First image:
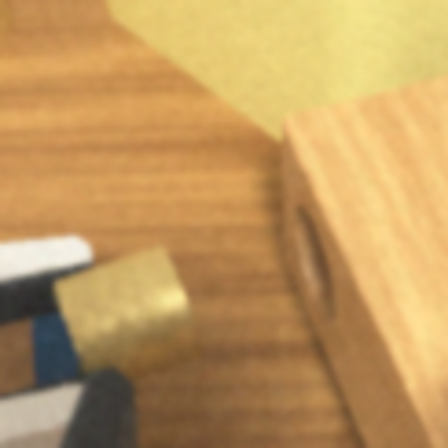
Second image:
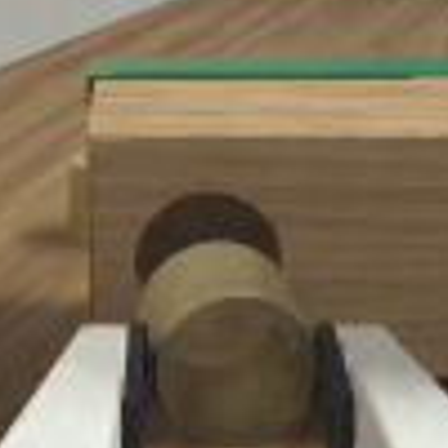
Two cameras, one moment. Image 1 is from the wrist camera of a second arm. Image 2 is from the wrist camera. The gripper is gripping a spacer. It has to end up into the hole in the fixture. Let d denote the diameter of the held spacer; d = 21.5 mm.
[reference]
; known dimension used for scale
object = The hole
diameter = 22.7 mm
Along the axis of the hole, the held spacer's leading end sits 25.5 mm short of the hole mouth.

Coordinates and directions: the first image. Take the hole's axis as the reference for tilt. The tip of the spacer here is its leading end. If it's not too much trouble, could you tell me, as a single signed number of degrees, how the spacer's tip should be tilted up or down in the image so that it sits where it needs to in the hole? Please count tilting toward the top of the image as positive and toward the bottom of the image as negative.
-5°
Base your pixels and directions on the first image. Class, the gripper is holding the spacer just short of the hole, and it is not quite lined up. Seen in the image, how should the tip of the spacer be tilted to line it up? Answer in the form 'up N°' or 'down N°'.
down 5°
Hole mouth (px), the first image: [314, 264]
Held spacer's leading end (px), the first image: [180, 301]
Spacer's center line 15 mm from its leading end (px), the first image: [100, 330]
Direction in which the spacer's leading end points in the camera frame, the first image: [0.92, -0.34, 0.19]
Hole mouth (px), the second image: [209, 263]
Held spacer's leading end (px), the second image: [216, 315]
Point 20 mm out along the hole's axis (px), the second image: [216, 302]
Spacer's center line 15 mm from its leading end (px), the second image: [231, 357]
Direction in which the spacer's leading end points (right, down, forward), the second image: [-0.11, -0.25, 0.96]
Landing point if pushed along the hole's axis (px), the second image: [207, 264]
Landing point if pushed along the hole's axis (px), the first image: [314, 264]
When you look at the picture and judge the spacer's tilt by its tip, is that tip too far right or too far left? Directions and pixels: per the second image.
The tip is too far left.
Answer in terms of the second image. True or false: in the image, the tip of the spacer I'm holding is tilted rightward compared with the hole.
False
